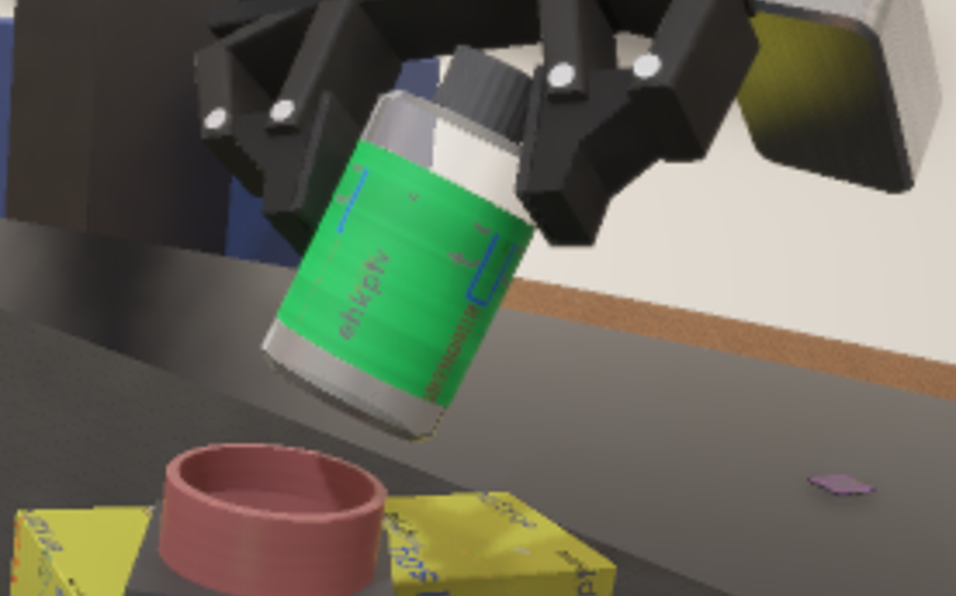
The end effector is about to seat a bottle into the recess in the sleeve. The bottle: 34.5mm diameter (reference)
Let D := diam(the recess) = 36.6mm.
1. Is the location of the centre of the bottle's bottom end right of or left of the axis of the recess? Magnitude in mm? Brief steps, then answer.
Leading end at (343,400), recess at (277,478)
Gap along the axis ≈ 17.0 mm
Pushed straight in, it lands at (331,491)
Its miss has a component of 55.2 px right
Scale that way ≈ 5.48 px/mm
Offset = 55.2 / 5.48 = 10.1 mm
Answer: Right, 10.1 mm
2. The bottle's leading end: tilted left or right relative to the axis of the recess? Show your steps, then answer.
Leading end at (343,400)
50 mm back along its center line: (467,142)
If it were straight, that would be at (372,114)
The difference has a component of 98.9 px right
At about 5.75 px/mm, that's 98.9 / 5.75 = 17.2 mm
Its back end leans asin(17.2 / 50) = 20° that way, so its leading end points left
Answer: Left
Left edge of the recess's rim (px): (179,465)
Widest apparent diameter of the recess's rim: 198 px
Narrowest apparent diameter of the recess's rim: 64 px
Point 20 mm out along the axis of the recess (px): (289,372)
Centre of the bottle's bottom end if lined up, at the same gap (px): (288,388)
